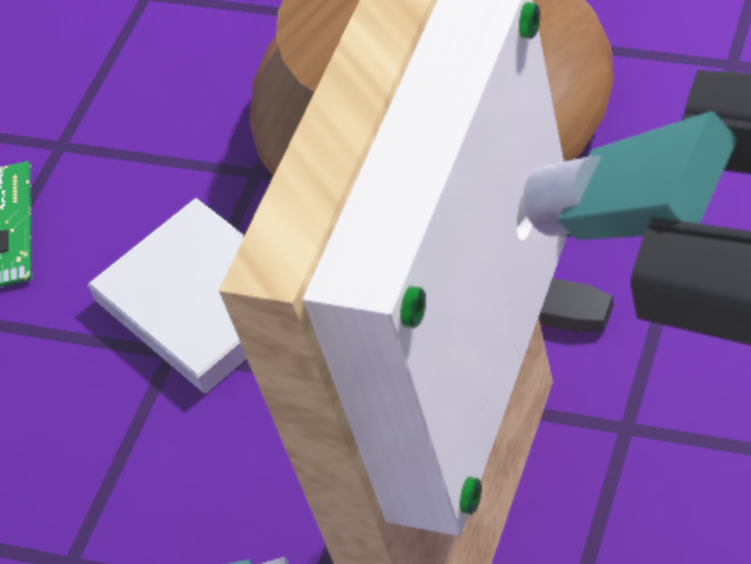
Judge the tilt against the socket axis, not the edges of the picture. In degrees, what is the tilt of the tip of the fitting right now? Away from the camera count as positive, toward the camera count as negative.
+31°
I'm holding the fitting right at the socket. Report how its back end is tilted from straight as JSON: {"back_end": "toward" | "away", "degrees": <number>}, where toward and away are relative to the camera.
{"back_end": "toward", "degrees": 31}
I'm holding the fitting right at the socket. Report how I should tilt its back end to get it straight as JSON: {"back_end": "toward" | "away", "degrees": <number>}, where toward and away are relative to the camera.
{"back_end": "away", "degrees": 31}
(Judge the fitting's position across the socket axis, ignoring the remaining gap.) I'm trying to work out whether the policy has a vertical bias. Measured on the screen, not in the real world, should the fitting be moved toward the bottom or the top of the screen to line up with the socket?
Bottom
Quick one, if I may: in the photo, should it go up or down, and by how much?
Down, 2 mm
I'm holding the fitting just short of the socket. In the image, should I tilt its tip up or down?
Up
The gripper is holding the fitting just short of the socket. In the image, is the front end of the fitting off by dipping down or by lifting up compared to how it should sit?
down
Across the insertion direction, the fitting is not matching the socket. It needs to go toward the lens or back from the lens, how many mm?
Back from the lens, 87 mm.
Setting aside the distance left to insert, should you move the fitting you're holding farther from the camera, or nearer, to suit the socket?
Farther
